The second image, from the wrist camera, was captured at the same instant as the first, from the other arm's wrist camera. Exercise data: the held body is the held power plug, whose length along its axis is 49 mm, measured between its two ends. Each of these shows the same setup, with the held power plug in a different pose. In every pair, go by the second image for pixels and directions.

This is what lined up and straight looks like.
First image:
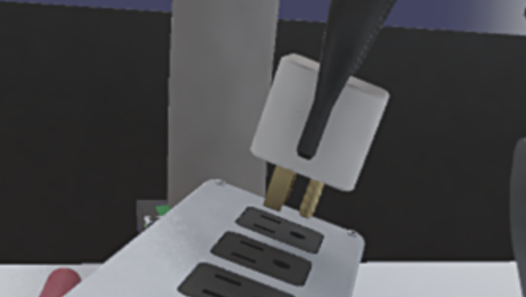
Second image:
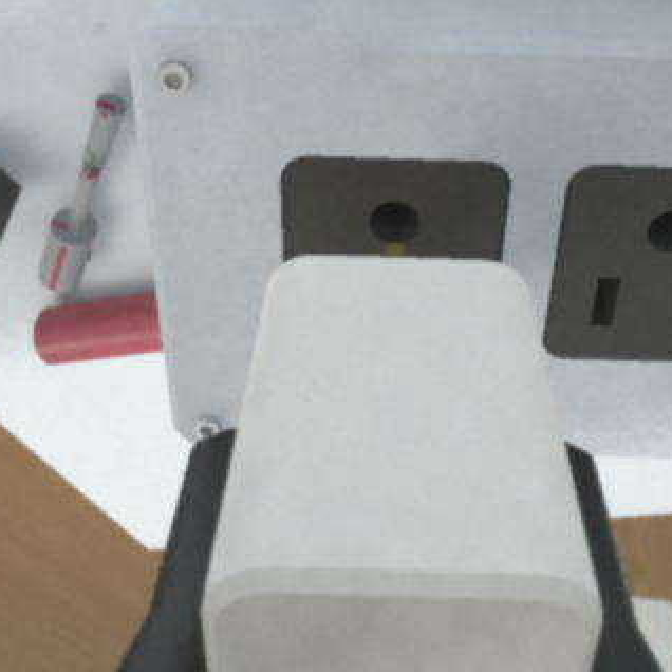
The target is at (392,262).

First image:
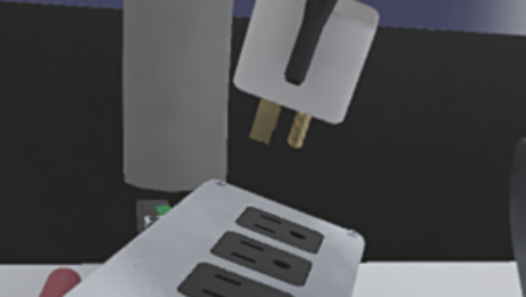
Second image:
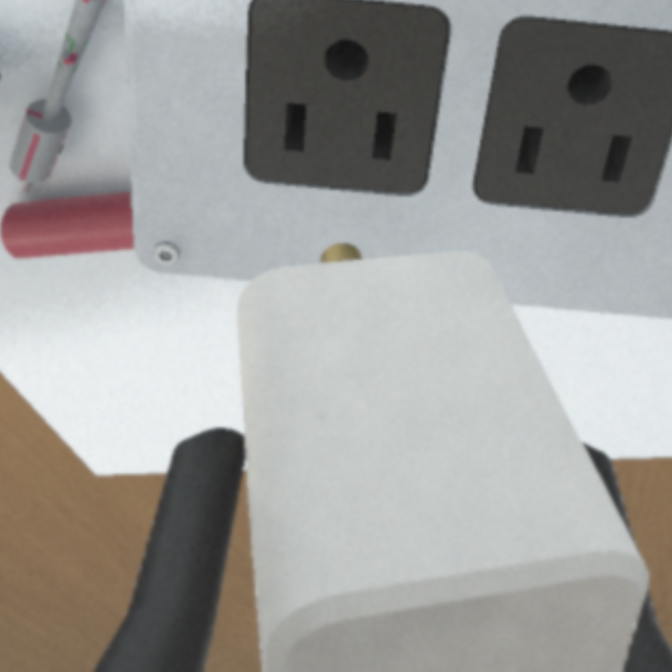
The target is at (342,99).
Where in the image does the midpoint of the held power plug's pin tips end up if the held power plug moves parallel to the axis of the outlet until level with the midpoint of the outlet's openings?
(350,172)

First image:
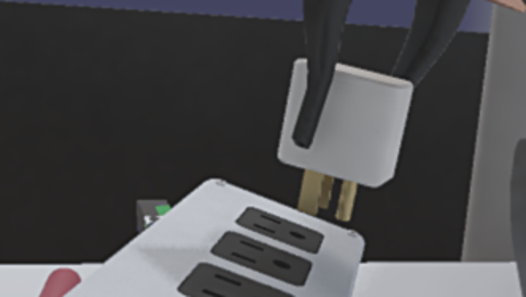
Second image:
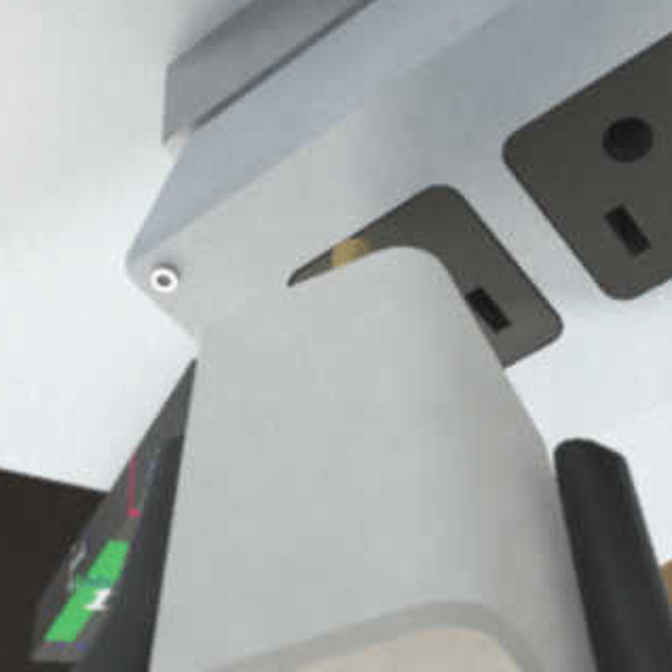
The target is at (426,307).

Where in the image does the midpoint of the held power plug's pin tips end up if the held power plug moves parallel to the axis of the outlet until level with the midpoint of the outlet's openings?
(379,234)

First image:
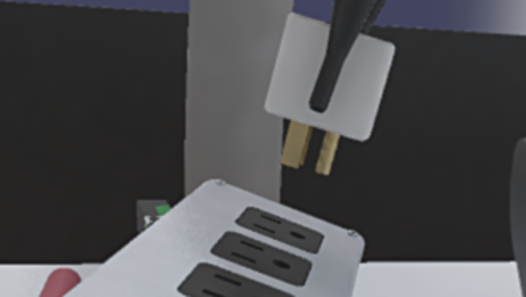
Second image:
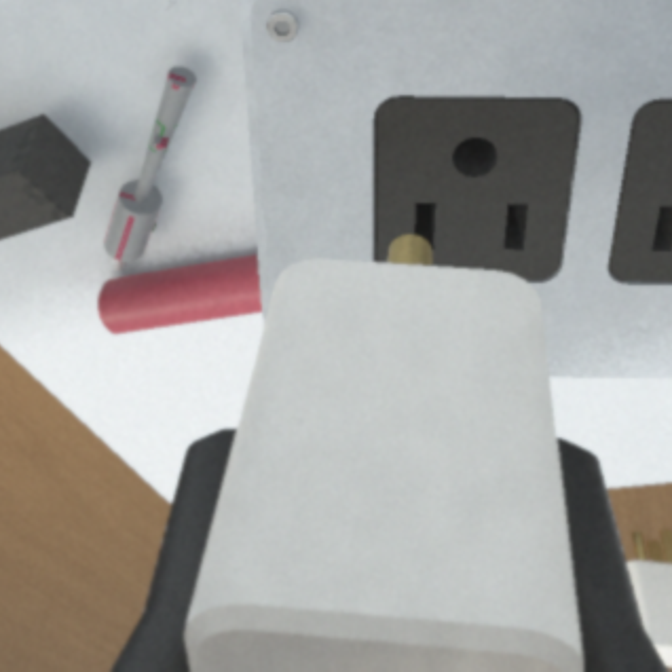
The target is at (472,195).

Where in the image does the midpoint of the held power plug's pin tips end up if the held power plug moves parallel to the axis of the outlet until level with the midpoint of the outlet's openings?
(405,194)

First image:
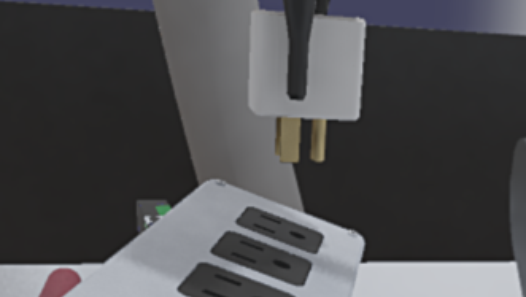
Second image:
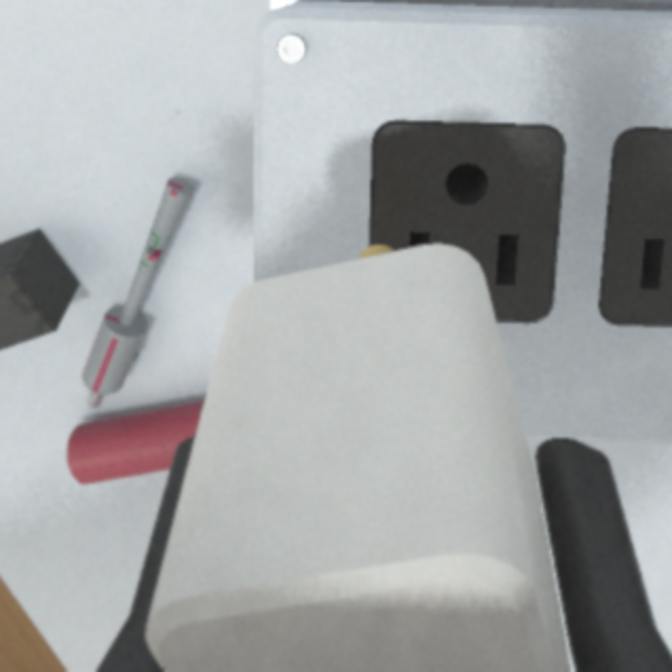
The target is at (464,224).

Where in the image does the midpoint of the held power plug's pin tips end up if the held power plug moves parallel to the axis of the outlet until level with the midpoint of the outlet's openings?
(388,240)
